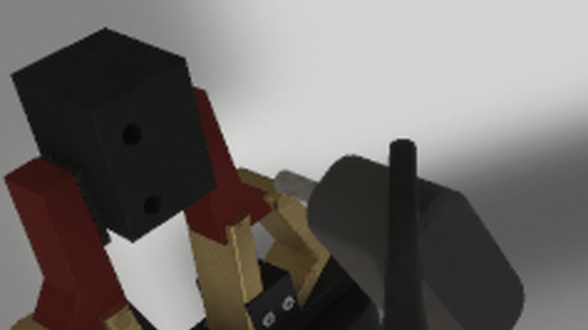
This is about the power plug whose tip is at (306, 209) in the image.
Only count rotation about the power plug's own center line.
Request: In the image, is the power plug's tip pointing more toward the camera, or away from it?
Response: Away
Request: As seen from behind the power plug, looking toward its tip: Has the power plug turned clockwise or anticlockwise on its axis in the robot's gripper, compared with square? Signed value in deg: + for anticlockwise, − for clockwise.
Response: 29
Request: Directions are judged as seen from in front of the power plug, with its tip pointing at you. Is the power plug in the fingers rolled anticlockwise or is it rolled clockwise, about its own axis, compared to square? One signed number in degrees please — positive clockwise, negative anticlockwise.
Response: 29
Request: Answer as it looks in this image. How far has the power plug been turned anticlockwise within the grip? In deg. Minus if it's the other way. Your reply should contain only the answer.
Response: 29
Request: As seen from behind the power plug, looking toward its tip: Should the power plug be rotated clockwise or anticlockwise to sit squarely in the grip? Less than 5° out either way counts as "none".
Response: Clockwise
